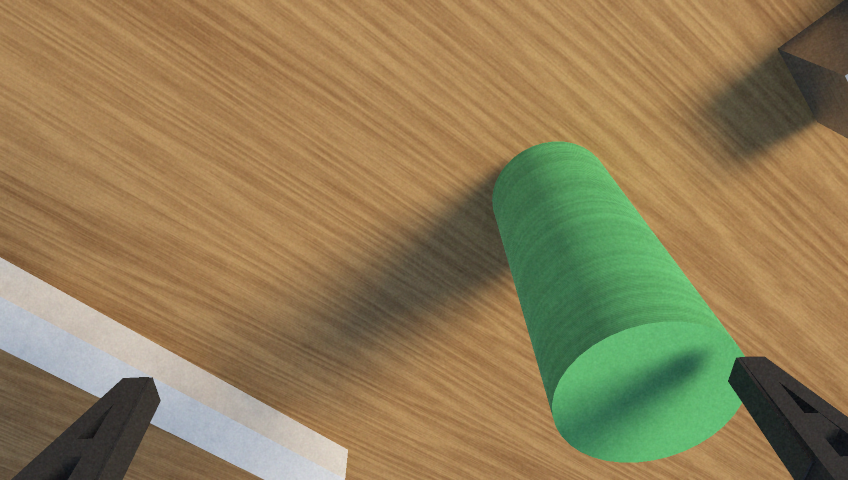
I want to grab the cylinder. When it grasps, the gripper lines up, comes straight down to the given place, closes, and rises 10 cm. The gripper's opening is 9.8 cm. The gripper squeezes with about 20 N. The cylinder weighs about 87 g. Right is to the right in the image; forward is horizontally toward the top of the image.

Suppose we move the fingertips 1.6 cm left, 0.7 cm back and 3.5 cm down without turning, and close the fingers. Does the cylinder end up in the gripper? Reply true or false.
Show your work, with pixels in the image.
Open fingertips: (148, 297) and (578, 283)
Their height above the table: 5.9 cm
Way in: a finger hits the cylinder at (623, 361).
Answer: false

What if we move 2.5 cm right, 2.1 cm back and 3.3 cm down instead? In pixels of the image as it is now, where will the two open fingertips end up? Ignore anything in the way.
(335, 348) and (742, 334)

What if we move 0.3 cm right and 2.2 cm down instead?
(213, 309) and (695, 294)

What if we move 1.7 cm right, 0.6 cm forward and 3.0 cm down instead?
(285, 262) and (747, 247)

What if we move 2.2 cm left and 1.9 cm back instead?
(61, 464) and (589, 445)
